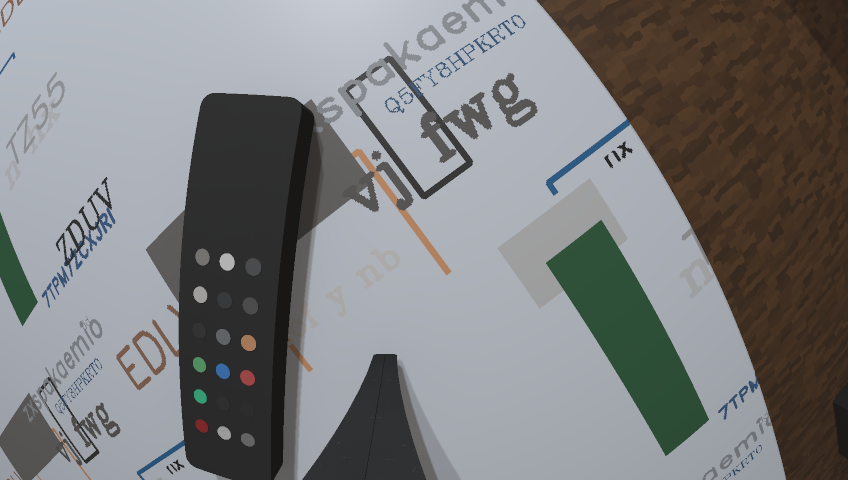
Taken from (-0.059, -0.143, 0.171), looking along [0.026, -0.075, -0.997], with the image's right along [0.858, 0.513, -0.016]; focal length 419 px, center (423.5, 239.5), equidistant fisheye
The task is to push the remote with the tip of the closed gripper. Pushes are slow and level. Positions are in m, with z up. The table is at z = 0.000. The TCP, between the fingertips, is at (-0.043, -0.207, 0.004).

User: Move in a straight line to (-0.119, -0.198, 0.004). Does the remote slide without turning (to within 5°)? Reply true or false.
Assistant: false

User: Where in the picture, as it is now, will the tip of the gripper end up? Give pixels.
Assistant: (244, 248)

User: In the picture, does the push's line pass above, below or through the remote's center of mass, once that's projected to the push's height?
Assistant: Above it
